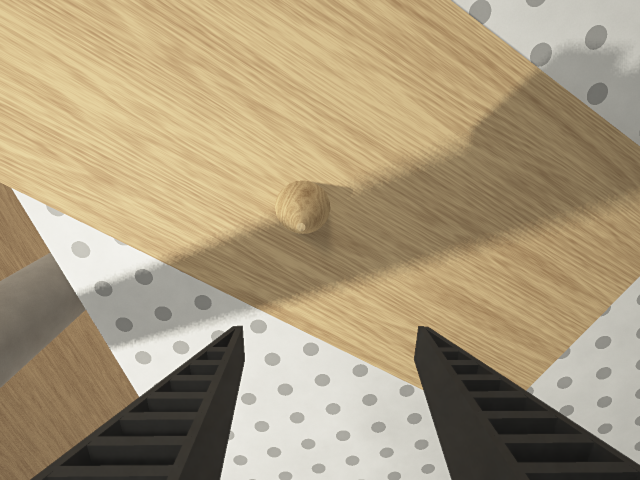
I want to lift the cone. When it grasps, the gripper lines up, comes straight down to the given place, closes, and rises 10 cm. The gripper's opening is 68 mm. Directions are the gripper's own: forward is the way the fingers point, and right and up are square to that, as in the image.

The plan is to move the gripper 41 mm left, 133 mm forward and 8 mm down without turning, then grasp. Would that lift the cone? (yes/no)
no

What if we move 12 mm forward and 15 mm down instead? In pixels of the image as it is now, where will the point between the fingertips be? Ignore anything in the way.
[328, 354]
